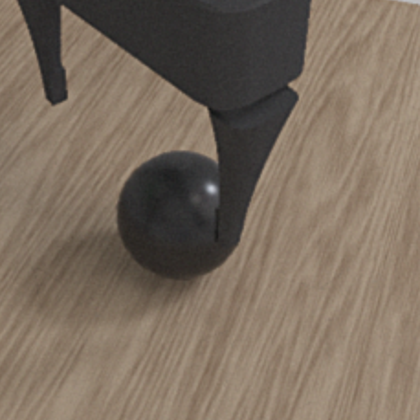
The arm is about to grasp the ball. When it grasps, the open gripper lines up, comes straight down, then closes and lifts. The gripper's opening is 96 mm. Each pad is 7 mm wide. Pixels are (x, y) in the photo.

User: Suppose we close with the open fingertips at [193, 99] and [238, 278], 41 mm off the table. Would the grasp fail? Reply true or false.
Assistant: true
